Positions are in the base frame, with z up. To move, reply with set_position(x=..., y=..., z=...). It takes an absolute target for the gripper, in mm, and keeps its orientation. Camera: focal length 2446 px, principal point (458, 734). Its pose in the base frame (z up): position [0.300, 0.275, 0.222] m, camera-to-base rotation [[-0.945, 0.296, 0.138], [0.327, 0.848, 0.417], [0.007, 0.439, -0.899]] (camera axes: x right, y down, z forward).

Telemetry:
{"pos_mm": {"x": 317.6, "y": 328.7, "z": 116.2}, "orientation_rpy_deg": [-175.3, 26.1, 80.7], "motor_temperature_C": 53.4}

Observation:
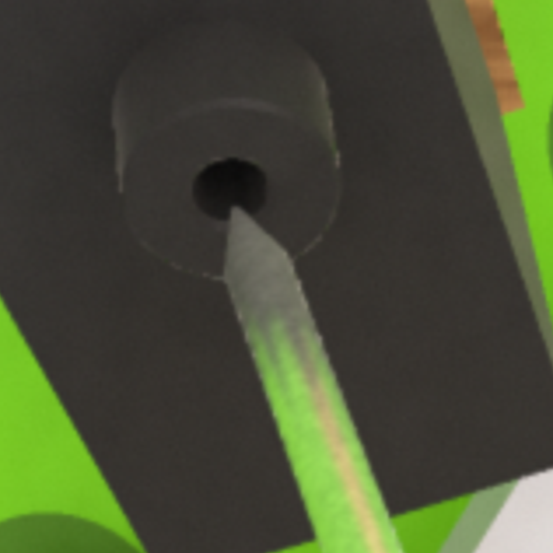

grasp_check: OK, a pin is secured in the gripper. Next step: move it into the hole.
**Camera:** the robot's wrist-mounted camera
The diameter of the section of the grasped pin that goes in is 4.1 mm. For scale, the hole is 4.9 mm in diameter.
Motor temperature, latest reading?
53.4 C
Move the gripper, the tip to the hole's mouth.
set_position(x=317.7, y=328.0, z=114.7)
